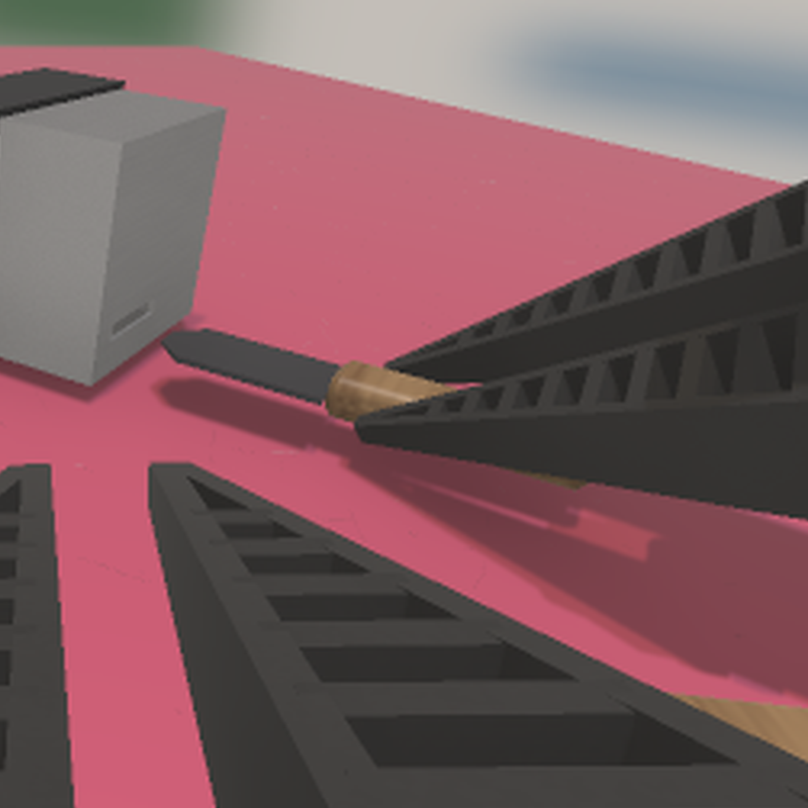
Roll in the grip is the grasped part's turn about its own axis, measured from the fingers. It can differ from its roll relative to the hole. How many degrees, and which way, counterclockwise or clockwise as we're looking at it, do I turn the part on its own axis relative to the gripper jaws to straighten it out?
17 degrees counterclockwise
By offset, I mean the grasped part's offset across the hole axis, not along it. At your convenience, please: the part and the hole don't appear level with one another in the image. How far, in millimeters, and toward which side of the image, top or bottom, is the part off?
Toward the bottom, 2.5 mm
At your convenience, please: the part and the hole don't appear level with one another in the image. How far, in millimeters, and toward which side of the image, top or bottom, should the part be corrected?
Toward the top, 2.5 mm
